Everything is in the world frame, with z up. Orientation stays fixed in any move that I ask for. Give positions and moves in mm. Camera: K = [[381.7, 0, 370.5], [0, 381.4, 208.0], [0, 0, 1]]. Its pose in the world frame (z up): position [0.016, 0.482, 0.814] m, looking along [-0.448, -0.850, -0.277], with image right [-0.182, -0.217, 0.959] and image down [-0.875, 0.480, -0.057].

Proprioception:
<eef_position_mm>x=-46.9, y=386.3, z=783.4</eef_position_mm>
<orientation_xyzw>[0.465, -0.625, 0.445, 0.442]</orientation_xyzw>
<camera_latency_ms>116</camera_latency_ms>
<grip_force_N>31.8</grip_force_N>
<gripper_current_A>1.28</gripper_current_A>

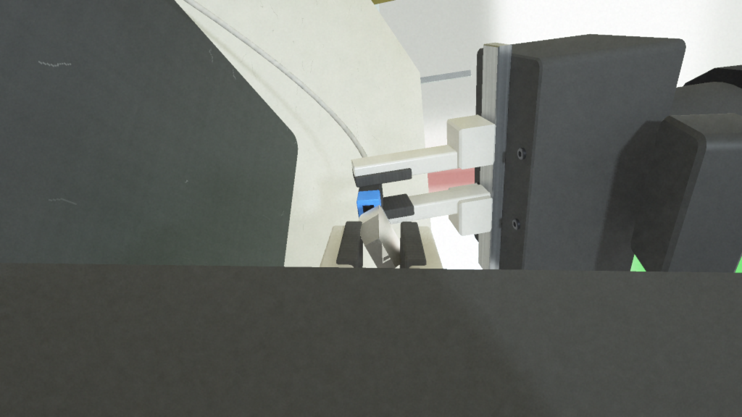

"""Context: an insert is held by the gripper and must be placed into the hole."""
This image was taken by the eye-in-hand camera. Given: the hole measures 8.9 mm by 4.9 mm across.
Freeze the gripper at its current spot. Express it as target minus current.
x=0.0, y=0.0, z=0.0
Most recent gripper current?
1.28 A
